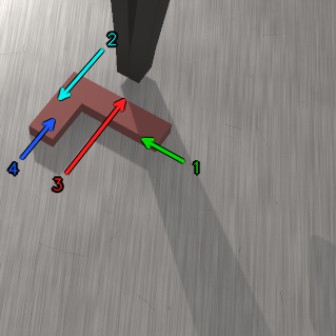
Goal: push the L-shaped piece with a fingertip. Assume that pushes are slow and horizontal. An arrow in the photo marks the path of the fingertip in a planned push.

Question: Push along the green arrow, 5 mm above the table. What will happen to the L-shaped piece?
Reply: It slides along with almost no turn.
